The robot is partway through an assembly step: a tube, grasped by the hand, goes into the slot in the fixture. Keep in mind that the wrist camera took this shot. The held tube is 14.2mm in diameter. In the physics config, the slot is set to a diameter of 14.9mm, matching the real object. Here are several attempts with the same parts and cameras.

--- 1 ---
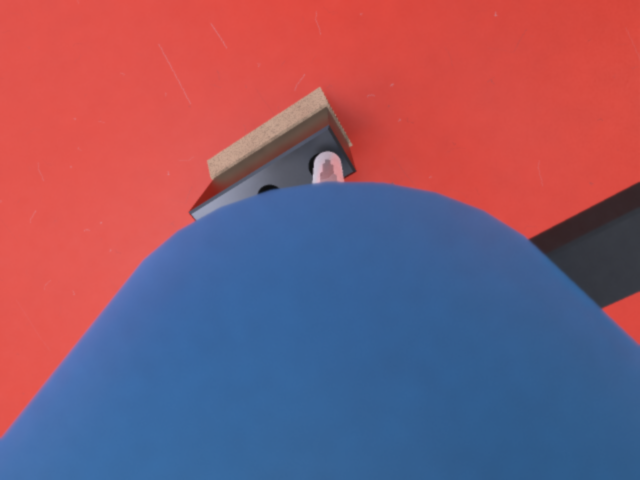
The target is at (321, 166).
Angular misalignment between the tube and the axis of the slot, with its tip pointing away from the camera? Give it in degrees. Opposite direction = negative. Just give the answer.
+1
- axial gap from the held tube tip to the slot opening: 8.4 mm

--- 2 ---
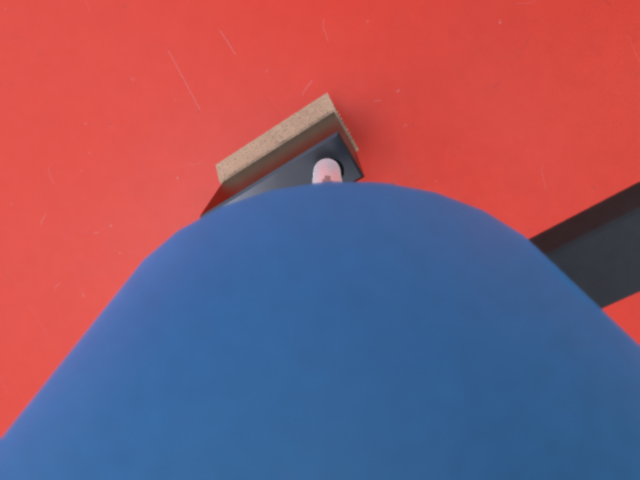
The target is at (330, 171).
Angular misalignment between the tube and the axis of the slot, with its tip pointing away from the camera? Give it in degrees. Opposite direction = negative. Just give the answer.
+3
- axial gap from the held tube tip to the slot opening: 12.1 mm

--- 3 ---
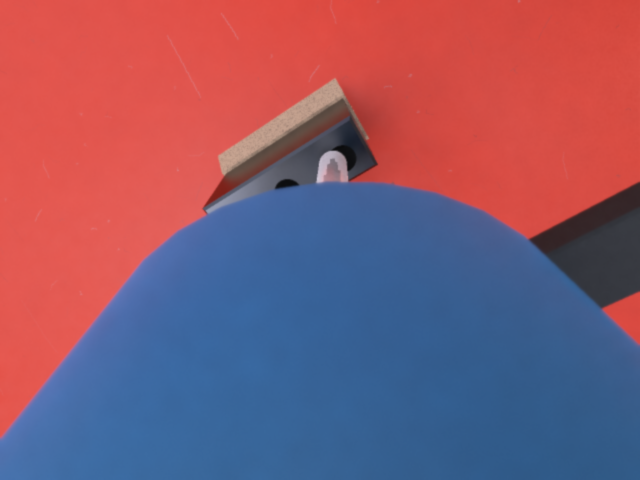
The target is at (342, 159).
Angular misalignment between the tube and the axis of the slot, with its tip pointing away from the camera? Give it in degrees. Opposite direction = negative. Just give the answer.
+1
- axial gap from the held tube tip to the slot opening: 1.4 mm

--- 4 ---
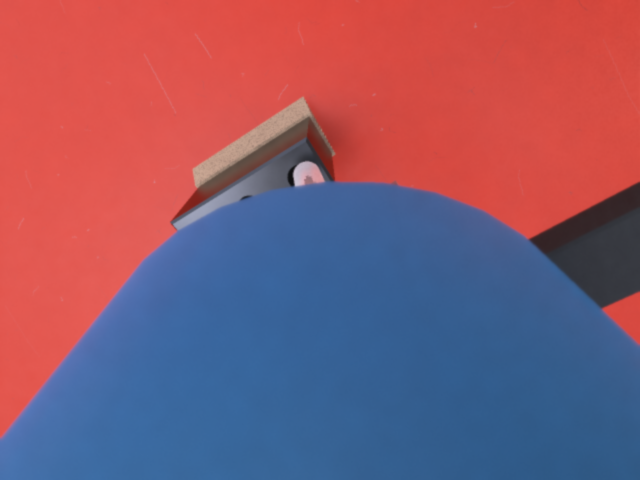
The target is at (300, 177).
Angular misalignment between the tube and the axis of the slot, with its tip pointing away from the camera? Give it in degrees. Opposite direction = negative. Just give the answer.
+4
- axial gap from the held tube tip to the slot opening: 8.6 mm

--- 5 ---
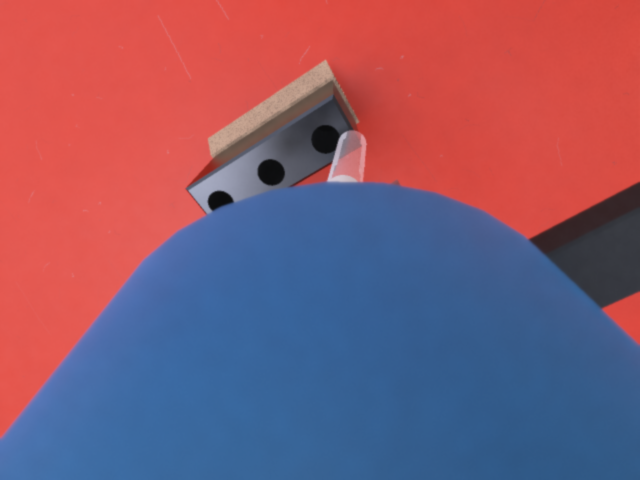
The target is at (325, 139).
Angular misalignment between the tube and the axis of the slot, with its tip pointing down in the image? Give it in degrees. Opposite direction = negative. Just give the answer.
-5
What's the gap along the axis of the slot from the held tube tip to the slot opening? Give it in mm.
Unclear when looking along the axis: roughly 0 to 16 mm. A side view would settle it.

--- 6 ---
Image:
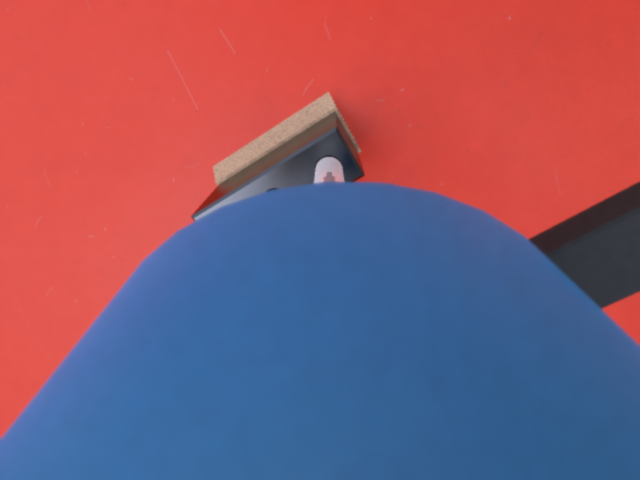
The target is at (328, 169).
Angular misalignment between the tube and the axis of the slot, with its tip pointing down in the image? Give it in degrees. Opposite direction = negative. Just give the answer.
0
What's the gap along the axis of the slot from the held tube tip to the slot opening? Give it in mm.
Unclear when looking along the axis: roughly 0 to 13 mm. A side view would settle it.
